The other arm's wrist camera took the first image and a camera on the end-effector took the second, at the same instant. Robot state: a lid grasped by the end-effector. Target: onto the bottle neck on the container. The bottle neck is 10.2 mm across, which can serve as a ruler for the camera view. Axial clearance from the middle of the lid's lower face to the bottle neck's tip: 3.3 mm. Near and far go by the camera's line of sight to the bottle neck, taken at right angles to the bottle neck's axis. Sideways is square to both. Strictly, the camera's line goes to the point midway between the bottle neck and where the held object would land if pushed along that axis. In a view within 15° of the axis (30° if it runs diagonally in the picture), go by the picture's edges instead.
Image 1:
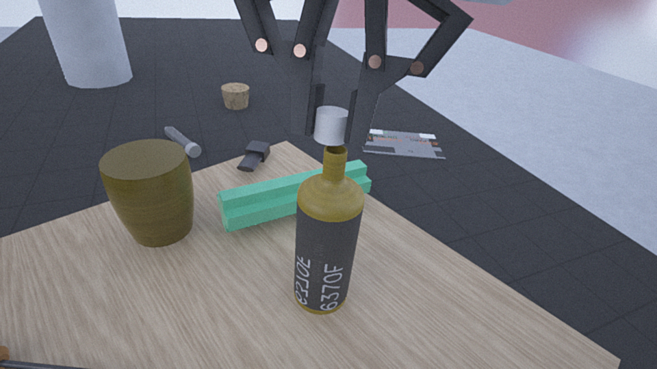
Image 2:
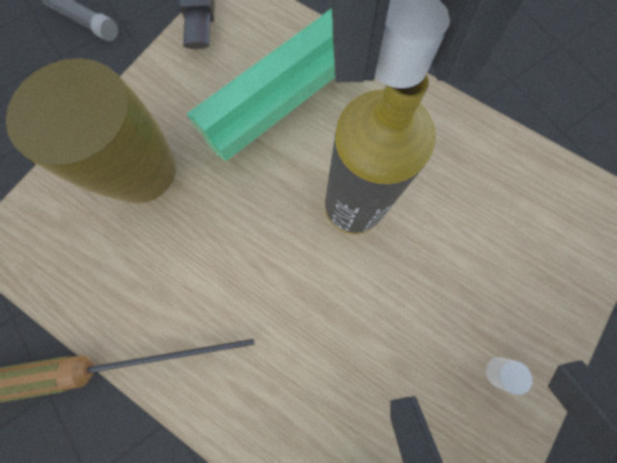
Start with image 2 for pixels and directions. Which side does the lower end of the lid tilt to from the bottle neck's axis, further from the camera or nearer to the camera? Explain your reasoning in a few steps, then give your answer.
If it were straight, the lid would be seen about 43° from end-on
It's seen about 48° from end-on
Its rear end leans 48 - 43 = 5° further from the camera, so its lower end points nearer to the camera
So: nearer
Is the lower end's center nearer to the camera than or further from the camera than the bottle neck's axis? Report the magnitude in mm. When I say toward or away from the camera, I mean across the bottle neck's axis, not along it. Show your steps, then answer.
Image 2: lower end at (397, 65), bottle neck at (408, 80)
Image 1: lower end at (329, 139), bottle neck at (336, 149)
Let g be the gap along the axis, d the offset away from image 2's camera, and s the offset to the right in image 2
s ≈ -3.9 mm
In image 2 it looks 2.2 mm out along the axis: 0.66 g + 0.75 d + 0.02 s = 2.2
In image 1 it looks 3.9 mm out along the axis: 0.87 g + 0.42 d - 0.25 s = 3.9
Solving: g = 3.3 mm, d = 0.1 mm
So: further, 0.1 mm
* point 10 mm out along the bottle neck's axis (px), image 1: (338, 128)
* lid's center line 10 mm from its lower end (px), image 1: (332, 117)
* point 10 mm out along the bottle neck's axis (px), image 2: (422, 49)
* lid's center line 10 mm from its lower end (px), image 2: (411, 26)
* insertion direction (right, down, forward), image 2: [0.00, 0.24, 0.97]
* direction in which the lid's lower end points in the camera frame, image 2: [-0.02, 0.33, 0.94]
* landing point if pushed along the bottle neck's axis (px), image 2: (394, 75)
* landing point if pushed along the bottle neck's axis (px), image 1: (328, 146)
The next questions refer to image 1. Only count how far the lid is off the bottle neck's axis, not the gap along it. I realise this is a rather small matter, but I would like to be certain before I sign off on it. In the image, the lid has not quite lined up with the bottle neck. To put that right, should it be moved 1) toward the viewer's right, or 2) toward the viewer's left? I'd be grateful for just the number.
1
